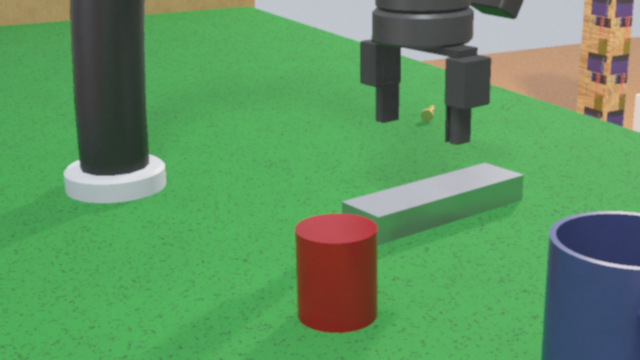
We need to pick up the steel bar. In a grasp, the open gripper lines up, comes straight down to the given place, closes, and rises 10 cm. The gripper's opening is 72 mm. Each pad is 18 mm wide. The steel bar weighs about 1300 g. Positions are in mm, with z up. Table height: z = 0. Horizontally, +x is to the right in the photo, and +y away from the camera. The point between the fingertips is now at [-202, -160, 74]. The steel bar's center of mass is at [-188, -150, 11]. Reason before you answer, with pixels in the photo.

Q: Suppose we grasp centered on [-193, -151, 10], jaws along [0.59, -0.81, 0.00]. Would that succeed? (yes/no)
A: Open fingertips: [400, 191] and [460, 214]
Their height above the table: 10 mm
Way in: clear.
The fingers overlap it by 13 mm from their tips.
Width at the pads: 44 mm
Once gripped, the pads press on it head-on.
Weight: about 1300 g
Center of mass: [435, 200], 5 mm horizontally from the middle of where it's gripped
The pads can hold that.
Answer: yes
